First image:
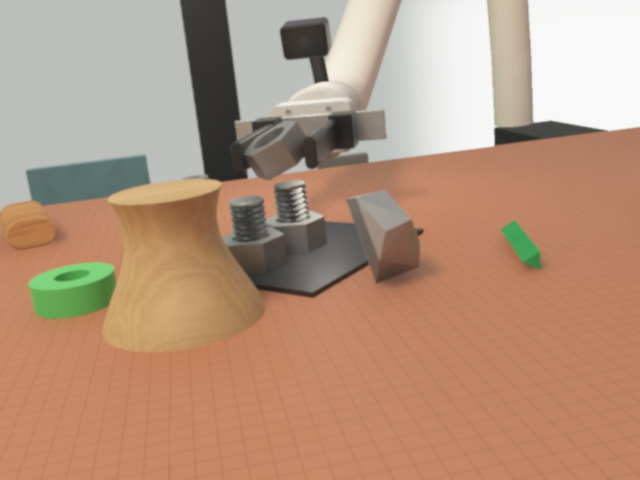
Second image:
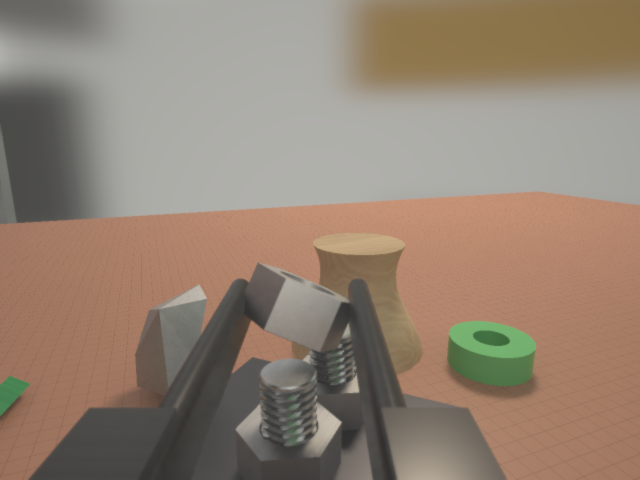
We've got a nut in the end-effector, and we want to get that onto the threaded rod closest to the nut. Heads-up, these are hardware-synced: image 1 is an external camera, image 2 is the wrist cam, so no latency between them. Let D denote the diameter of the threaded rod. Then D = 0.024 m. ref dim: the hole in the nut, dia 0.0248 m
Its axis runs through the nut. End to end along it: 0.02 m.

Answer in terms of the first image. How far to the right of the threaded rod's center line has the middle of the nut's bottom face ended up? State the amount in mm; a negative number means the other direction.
-1.2
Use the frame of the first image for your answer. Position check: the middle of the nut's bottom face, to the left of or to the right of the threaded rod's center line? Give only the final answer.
Left
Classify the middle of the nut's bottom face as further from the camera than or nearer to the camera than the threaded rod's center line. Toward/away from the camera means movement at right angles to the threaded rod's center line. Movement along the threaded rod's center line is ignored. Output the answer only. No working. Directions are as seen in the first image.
Nearer
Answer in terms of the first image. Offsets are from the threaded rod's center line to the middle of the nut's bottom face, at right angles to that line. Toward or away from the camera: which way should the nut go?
Away from the camera
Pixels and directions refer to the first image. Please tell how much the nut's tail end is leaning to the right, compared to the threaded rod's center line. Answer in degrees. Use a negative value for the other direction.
-26
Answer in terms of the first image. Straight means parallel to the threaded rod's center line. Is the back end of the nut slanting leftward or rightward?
It slants leftward.
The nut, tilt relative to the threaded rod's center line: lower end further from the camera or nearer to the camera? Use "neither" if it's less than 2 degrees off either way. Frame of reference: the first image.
Further
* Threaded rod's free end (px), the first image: (289, 183)
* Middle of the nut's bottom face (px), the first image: (285, 162)
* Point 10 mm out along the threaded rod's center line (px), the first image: (287, 169)
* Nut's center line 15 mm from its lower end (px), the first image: (273, 144)
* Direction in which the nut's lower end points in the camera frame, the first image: [0.52, 0.77, 0.38]
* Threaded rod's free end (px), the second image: (288, 372)
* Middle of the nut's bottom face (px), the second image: (288, 329)
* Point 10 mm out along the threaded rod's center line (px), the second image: (287, 349)
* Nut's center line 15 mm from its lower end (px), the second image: (302, 295)
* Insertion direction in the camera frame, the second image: [0.00, 0.97, 0.23]
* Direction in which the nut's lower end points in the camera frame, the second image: [-0.40, 0.92, -0.03]
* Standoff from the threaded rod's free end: 16.2 mm
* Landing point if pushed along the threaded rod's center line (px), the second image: (288, 365)
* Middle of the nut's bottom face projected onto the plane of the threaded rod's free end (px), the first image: (287, 185)
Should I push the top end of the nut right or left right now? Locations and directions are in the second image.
Left
